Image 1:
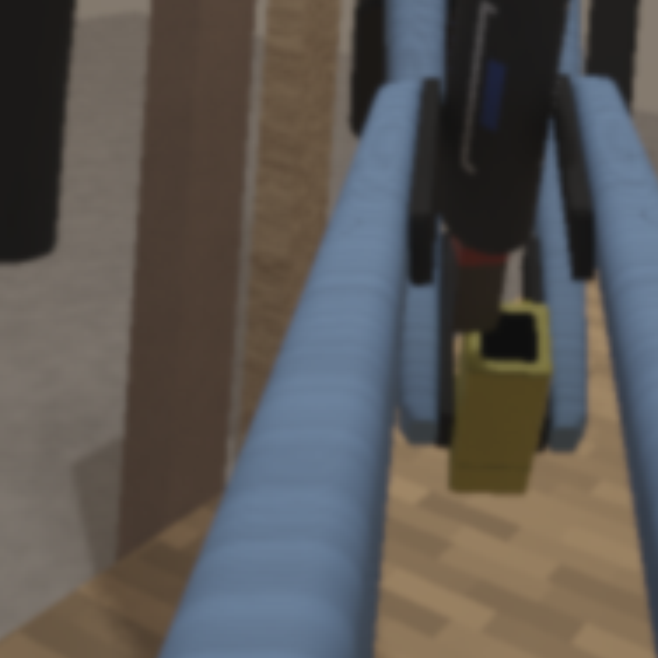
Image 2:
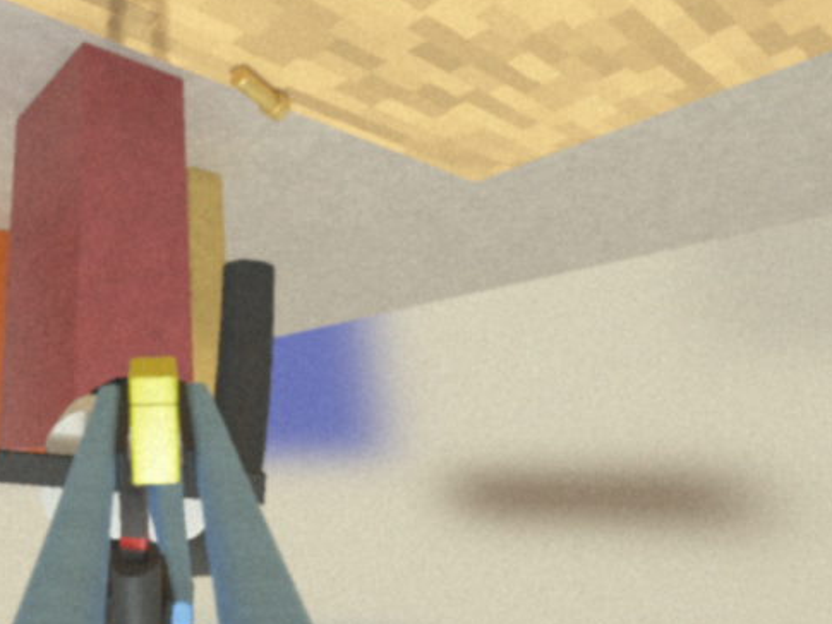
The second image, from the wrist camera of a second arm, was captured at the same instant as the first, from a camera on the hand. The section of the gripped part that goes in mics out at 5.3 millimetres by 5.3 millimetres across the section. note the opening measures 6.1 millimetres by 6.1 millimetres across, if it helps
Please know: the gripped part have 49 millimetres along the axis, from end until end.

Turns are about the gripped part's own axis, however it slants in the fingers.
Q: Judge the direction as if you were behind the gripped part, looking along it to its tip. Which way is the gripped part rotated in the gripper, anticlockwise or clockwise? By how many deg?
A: 12° anticlockwise
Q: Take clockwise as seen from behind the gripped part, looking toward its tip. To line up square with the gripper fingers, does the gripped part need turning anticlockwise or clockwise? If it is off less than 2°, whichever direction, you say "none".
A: clockwise
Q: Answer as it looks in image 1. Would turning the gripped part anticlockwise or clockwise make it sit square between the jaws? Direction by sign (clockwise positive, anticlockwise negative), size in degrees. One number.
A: 12
